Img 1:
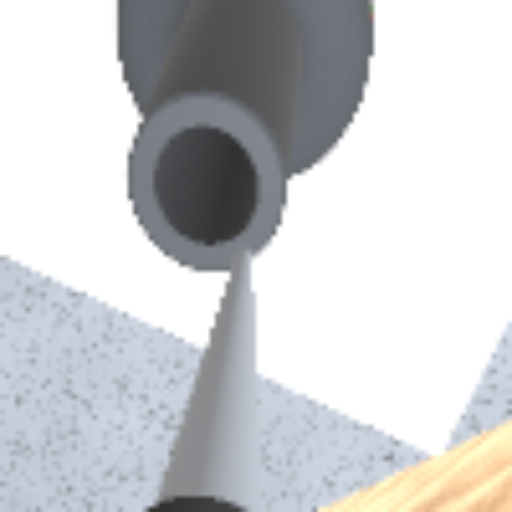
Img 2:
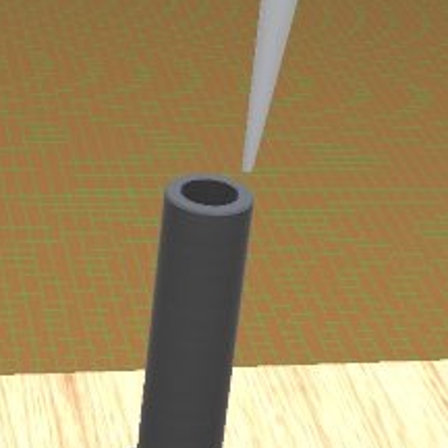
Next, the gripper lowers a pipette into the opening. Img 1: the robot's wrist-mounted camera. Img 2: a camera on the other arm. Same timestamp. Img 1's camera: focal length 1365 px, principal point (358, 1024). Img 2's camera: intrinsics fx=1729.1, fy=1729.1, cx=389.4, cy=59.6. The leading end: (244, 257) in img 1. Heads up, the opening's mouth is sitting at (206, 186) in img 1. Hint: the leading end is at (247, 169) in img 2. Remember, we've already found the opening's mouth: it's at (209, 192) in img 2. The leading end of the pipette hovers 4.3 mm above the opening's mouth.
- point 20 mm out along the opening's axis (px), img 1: (187, 259)
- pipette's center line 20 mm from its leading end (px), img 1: (231, 353)
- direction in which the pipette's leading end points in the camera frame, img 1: [0.00, -0.76, 0.65]
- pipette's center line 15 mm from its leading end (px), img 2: (262, 87)
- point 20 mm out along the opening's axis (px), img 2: (222, 80)
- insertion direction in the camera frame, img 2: [-0.14, 0.92, 0.36]
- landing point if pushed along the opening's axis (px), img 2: (244, 193)
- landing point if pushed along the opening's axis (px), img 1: (246, 242)
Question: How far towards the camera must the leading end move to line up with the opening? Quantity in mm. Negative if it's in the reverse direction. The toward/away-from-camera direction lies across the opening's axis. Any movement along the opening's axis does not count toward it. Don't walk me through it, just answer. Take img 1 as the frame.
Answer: 3
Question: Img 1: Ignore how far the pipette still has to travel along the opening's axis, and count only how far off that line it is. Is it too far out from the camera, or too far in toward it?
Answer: Too far out from the camera, 3 mm.
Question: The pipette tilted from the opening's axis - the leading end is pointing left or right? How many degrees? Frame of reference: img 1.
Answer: 1.1° left
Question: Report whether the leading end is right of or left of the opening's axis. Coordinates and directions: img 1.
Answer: right
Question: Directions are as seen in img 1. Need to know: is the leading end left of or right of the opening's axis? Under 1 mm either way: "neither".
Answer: right
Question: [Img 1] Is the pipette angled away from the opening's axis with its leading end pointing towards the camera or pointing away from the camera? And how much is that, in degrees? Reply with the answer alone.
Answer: 3.2° towards
